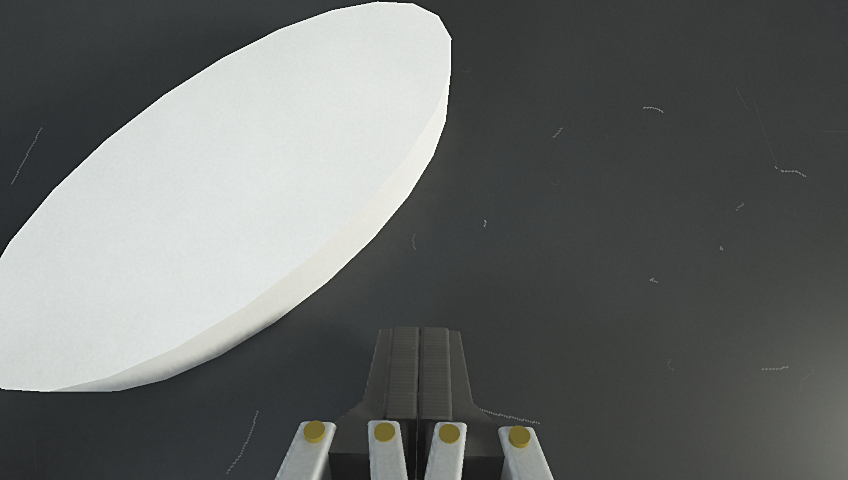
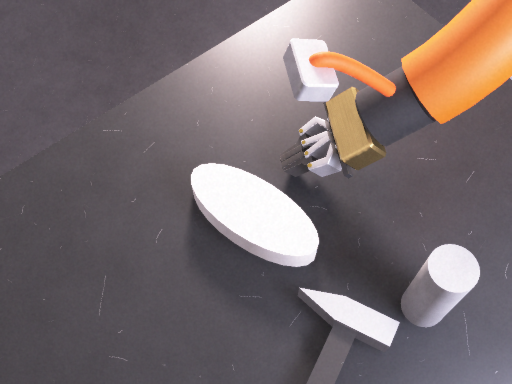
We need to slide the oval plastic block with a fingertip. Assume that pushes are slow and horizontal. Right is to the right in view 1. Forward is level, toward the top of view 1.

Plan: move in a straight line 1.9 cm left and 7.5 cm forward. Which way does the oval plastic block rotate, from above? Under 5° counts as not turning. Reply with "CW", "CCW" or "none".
CCW
